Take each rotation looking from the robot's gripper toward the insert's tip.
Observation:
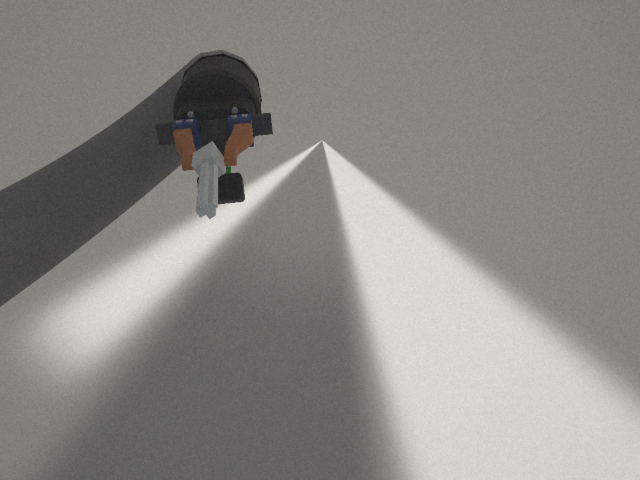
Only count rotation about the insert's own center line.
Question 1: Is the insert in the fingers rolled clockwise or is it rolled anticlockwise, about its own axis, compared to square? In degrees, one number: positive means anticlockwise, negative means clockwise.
-26
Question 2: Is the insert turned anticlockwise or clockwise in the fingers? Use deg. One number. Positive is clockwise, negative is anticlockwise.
+26
